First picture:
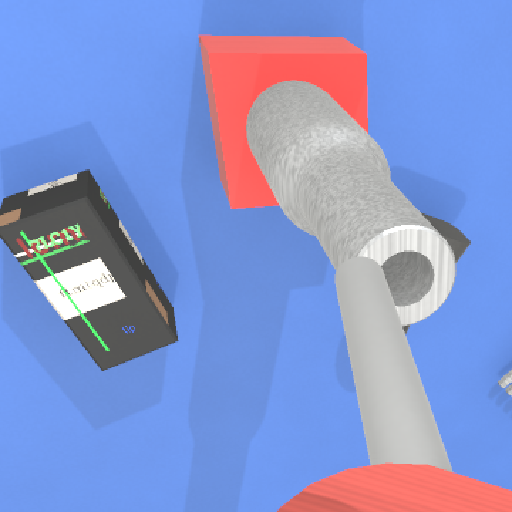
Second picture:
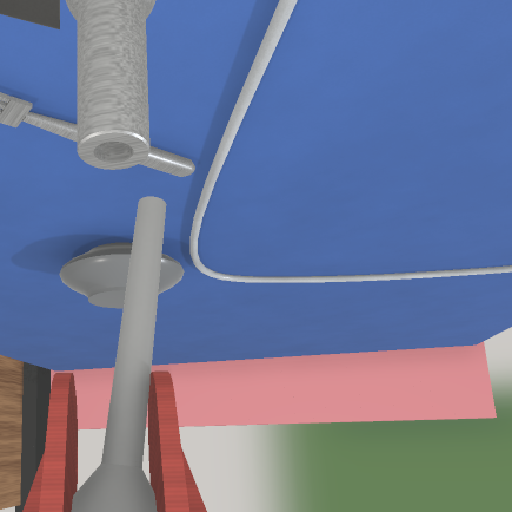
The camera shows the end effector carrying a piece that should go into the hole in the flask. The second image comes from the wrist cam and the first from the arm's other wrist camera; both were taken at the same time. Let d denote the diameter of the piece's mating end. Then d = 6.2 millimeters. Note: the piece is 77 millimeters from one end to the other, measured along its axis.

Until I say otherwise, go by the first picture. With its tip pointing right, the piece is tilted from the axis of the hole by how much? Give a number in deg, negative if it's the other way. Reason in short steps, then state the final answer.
Tip at (359, 278)
20 mm back along its center line: (396, 413)
If it were straight, that would be at (428, 388)
The difference has a component of 33.9 px left
At about 12.25 px/mm, that's 33.9 / 12.25 = 2.8 mm
Its back end leans asin(2.8 / 20) = 8° that way, so its tip points right
Final answer: 8
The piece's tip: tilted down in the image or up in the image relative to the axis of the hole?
Up
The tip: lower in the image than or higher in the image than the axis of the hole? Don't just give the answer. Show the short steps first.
Tip at (359, 278), hole at (405, 279)
Gap along the axis ≈ 18.2 mm
Pushed straight in, it lands at (318, 212)
Its miss has a component of 81.9 px up in the image
Scale that way ≈ 7.17 px/mm
Offset = 81.9 / 7.17 = 11.4 mm
Final answer: Higher
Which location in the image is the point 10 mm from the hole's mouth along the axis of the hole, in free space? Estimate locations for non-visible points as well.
(431, 314)
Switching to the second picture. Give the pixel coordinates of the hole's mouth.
(113, 152)
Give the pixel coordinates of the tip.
(152, 204)
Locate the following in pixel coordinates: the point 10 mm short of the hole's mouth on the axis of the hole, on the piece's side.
(114, 196)
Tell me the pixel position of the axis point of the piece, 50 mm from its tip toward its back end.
(117, 500)
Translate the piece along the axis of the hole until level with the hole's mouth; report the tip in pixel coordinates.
(149, 112)
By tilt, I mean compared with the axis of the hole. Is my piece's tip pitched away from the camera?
Yes.
